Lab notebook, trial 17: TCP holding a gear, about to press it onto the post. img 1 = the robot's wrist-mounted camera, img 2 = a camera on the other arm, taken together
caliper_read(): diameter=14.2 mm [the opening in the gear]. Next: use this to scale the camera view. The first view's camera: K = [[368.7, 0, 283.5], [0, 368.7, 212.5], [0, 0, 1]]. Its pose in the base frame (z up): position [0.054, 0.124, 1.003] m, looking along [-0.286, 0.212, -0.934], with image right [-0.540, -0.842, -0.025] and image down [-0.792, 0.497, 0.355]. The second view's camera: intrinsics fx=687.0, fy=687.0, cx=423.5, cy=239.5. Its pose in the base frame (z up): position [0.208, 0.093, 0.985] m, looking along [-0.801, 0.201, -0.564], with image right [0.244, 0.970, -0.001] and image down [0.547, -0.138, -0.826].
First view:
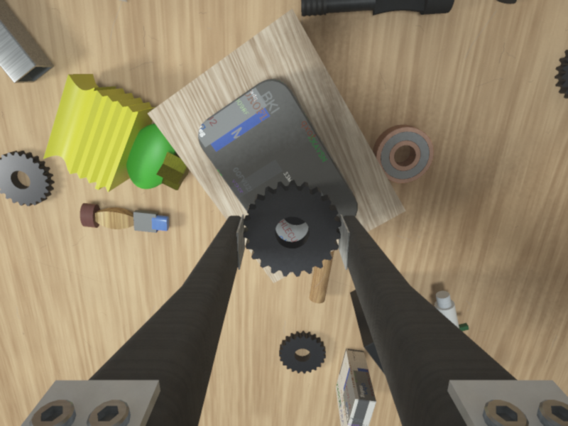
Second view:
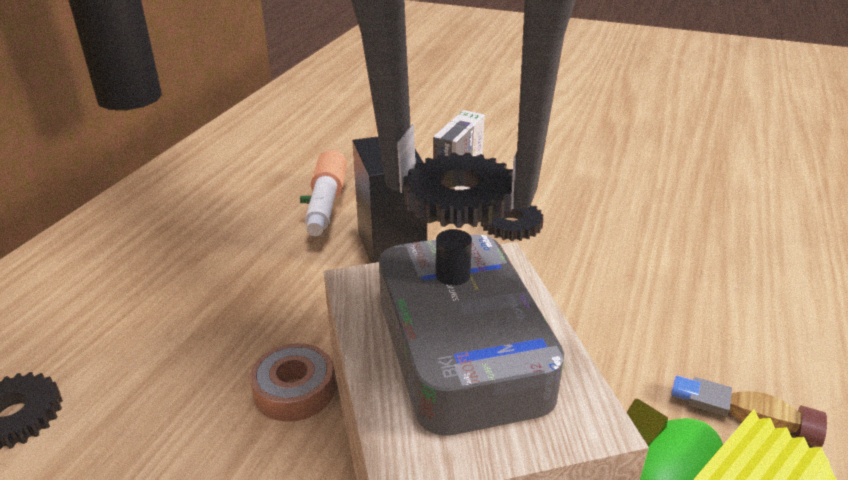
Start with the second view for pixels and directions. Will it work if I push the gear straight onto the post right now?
Not yet. Shift the gear 1.7 mm to the left and 1.2 mm away from the viewer. Then guide it straight on.

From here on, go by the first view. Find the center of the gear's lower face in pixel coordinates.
(291, 226)

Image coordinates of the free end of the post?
(296, 211)

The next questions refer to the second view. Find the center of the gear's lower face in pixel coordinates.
(459, 196)

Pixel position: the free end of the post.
(453, 238)

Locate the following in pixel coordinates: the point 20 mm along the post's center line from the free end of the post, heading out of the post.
(455, 193)

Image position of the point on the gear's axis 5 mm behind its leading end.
(459, 184)

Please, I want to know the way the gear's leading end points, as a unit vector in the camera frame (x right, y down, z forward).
[0.03, 0.82, 0.58]

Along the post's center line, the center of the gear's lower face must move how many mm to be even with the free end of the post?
19.5 mm

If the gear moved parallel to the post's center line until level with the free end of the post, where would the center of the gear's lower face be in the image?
(458, 240)

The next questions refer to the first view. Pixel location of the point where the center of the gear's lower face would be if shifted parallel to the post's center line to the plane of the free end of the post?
(292, 210)
